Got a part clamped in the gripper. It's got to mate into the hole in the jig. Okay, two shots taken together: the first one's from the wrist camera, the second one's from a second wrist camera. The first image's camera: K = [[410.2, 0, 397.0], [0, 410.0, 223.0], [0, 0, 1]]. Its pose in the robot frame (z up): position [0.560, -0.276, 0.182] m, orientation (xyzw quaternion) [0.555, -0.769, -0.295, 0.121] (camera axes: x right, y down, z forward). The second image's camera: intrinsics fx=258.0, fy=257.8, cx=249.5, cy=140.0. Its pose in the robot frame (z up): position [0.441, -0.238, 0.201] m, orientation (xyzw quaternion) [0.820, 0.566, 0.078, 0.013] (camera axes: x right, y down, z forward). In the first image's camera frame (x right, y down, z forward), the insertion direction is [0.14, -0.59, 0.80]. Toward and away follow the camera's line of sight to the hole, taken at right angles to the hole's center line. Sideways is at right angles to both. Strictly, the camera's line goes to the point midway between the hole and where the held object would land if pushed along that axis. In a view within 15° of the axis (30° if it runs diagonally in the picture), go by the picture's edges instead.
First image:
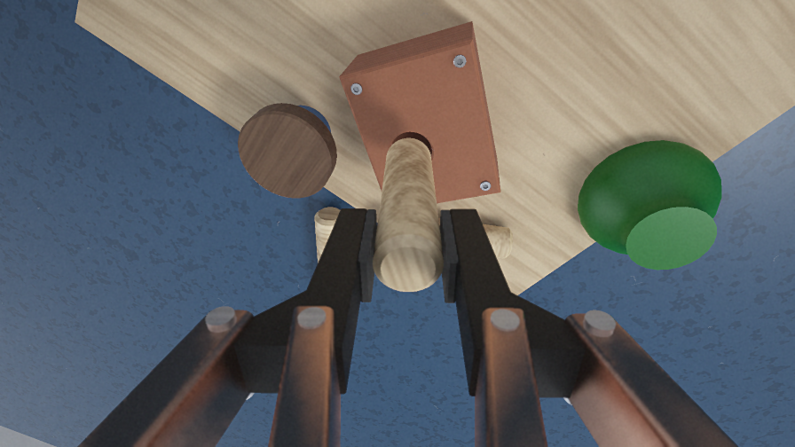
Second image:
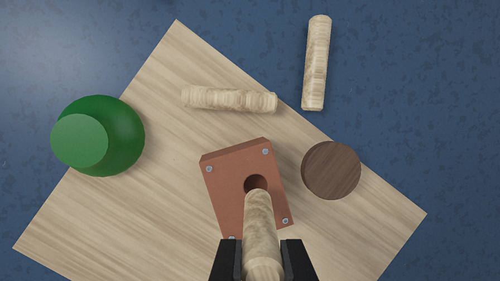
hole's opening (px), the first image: (411, 152)
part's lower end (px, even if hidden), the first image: (408, 157)
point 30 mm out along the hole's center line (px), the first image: (401, 191)
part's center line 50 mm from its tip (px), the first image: (408, 227)
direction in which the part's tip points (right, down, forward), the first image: [0.03, -0.51, 0.86]
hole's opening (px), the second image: (255, 186)
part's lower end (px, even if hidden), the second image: (257, 199)
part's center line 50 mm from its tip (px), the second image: (260, 248)
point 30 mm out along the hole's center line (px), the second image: (263, 201)
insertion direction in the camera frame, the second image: [-0.11, -0.11, 0.99]
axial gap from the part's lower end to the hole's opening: 14 mm
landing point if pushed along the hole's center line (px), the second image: (254, 192)
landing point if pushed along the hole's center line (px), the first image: (412, 142)
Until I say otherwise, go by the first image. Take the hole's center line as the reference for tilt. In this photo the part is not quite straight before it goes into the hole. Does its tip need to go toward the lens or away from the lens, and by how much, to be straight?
Toward the lens, 7°
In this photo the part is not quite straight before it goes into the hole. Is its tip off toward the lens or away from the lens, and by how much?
Away from the lens, 7°
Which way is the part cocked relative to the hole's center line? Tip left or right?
left
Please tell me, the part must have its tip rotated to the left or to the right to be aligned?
To the right.
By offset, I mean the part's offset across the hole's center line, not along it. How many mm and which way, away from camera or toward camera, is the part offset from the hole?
4 mm toward the camera.
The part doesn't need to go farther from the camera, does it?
Yes, it does.
